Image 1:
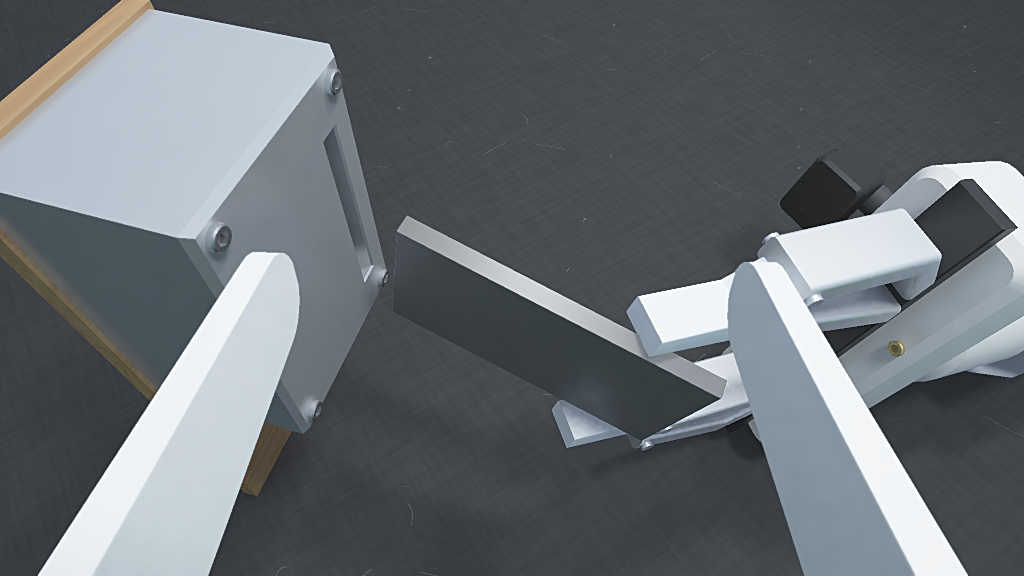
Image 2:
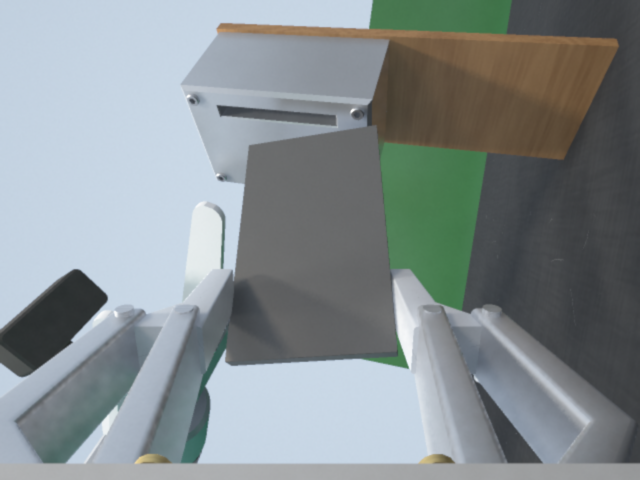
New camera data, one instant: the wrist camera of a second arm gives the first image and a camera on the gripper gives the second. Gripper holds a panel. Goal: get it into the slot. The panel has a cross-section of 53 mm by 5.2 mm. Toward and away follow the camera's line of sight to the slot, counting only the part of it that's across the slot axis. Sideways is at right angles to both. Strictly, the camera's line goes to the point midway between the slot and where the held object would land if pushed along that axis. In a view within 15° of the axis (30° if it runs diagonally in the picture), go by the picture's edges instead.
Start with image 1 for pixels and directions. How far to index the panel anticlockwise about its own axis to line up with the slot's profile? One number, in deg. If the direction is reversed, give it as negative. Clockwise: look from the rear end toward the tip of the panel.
-7
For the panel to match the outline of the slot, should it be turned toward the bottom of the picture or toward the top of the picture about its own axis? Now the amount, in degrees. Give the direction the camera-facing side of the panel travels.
7° up
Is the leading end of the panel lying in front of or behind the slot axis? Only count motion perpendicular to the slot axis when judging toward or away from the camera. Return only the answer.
behind
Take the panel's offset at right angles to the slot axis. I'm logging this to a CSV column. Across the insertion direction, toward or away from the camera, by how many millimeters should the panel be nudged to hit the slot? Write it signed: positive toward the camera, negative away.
14.8
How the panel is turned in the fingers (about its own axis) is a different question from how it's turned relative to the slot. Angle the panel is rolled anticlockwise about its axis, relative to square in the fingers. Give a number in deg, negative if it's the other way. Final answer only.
12
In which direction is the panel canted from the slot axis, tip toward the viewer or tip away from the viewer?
toward
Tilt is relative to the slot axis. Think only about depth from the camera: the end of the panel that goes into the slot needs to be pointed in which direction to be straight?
Away from the camera
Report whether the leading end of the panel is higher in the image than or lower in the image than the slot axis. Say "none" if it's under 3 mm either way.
lower
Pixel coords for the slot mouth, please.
[352, 212]
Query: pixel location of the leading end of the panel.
[398, 269]
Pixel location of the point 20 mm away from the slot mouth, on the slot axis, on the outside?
[422, 229]
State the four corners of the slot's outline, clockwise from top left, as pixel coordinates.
[335, 126], [372, 265], [365, 280], [324, 142]
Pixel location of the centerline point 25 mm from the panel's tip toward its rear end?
[476, 309]
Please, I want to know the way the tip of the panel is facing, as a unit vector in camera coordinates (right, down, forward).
[-0.89, -0.46, 0.03]
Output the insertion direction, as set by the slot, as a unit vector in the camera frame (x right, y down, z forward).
[-0.96, -0.24, 0.15]
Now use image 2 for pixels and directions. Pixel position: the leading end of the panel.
[312, 139]
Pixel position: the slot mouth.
[276, 116]
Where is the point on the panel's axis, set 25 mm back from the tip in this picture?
[311, 188]
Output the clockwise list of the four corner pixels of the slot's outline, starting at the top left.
[217, 106], [335, 116], [336, 127], [221, 116]
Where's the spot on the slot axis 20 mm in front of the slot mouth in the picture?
[261, 146]
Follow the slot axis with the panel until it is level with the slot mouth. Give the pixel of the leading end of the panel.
[318, 122]
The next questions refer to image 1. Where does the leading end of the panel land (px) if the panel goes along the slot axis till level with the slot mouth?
[362, 260]
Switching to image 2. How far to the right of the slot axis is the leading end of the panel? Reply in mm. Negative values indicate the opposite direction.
17.7
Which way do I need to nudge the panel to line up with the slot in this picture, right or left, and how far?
Left, 17.7 mm
